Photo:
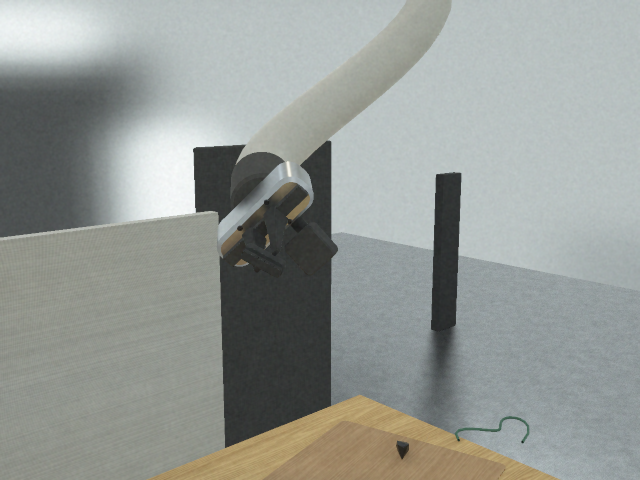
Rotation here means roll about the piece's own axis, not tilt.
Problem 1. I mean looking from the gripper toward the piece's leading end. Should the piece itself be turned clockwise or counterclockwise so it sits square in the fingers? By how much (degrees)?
18° counterclockwise
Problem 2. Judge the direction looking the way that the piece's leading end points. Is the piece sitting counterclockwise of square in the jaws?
no
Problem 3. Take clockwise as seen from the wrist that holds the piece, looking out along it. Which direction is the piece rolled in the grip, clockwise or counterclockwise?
clockwise
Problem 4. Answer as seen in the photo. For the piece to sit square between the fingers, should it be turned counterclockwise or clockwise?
clockwise
